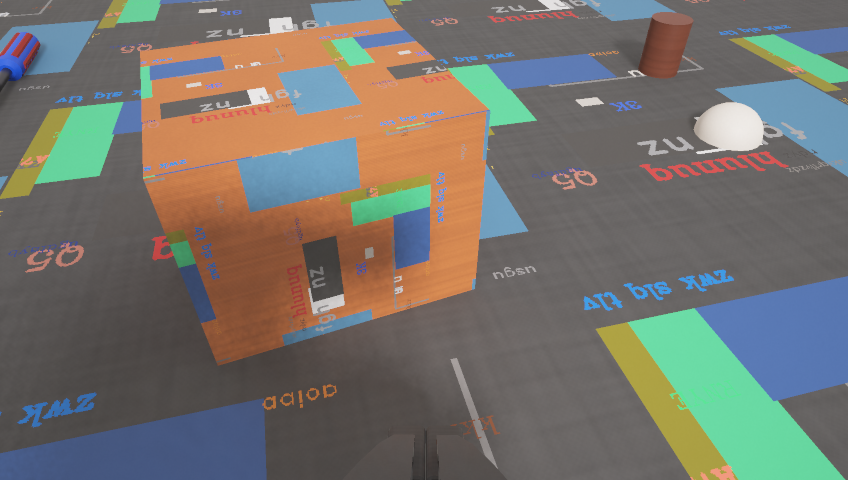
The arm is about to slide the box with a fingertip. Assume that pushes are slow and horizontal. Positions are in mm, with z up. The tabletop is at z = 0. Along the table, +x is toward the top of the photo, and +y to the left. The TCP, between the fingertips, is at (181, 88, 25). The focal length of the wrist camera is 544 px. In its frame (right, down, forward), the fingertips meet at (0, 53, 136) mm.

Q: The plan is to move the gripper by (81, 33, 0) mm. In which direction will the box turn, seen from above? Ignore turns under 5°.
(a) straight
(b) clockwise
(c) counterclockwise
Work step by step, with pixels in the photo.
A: The push goes from (425, 451) to (334, 241).
In the photo, it goes mostly up.
The center of mass is at (313, 174). Projected to the push's height, it's at (317, 202).
The push's line passes through the center of mass.
Pushing up, through the center of mass, slides it with almost no turn.
Answer: a

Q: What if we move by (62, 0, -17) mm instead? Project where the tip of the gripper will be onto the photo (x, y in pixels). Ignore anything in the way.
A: (425, 312)

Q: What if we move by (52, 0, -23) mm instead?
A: (425, 343)
